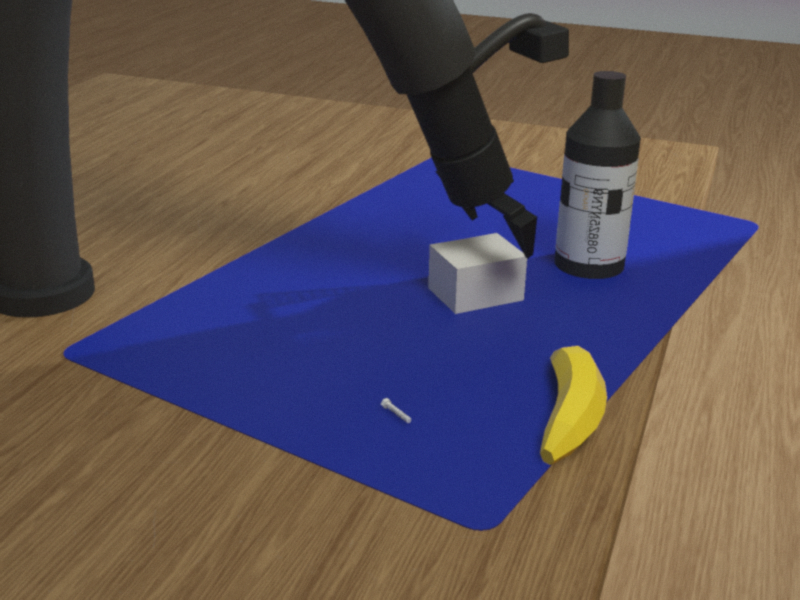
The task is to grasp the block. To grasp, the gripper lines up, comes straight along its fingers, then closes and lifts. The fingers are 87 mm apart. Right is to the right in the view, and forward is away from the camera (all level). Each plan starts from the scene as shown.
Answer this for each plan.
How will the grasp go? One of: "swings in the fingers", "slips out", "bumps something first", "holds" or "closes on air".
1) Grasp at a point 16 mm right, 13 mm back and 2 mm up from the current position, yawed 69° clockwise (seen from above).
closes on air
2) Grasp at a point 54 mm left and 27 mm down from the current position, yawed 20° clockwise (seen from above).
slips out
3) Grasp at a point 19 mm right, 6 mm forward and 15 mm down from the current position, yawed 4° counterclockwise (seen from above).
slips out
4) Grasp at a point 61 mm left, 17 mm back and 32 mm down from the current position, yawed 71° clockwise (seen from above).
bumps something first
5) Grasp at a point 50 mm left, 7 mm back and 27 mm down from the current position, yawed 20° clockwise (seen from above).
slips out
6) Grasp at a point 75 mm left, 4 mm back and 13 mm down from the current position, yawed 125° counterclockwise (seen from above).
closes on air
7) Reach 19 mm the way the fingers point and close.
holds
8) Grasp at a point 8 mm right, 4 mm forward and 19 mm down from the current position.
holds
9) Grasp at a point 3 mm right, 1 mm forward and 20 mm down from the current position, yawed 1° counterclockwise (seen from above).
holds
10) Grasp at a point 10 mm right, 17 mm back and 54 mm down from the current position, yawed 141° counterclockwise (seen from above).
bumps something first
